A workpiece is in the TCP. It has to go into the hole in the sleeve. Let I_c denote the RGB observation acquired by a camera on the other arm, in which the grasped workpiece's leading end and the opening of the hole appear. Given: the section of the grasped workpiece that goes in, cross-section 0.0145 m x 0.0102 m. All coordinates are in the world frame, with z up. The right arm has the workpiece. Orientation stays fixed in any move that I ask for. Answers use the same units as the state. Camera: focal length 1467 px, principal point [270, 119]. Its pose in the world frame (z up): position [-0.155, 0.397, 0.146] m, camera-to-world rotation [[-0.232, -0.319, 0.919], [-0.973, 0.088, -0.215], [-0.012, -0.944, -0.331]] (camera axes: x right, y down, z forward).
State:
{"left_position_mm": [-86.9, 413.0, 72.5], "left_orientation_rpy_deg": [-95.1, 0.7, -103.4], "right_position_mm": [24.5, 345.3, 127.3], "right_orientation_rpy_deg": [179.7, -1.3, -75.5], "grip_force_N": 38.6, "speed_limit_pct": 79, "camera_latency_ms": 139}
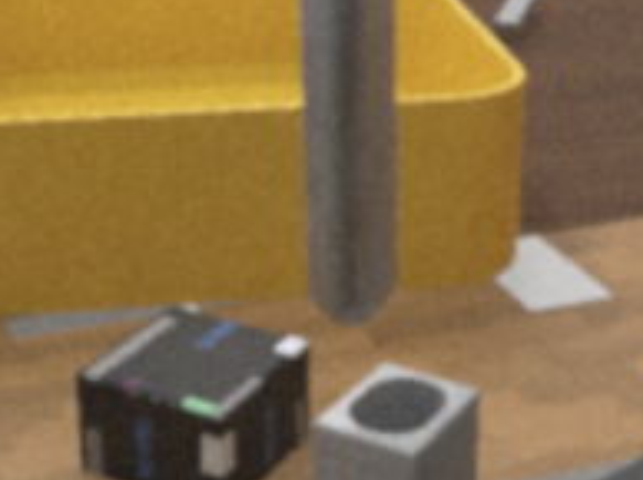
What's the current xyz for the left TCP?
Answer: [-86.9, 413.0, 72.5]

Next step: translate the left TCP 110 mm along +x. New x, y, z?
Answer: [23.1, 413.0, 72.5]
